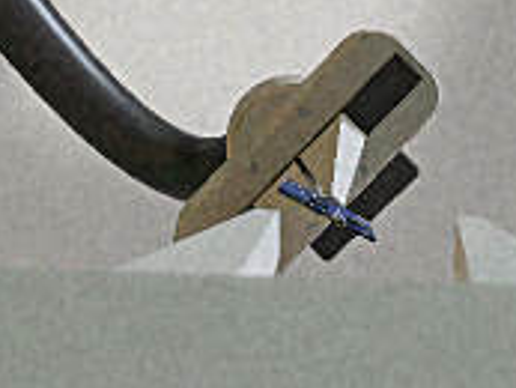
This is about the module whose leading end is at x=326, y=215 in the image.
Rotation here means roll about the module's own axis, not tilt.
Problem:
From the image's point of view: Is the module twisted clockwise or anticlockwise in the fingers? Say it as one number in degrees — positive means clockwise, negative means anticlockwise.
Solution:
-16
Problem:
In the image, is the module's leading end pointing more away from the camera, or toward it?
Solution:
toward
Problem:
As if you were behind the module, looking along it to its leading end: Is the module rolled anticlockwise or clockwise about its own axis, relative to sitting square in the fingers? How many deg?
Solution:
clockwise, 16 degrees
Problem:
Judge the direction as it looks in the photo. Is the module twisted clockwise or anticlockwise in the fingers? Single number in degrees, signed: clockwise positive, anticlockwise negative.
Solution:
-16
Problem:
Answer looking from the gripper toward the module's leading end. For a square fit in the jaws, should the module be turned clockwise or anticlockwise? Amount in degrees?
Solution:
anticlockwise, 16 degrees
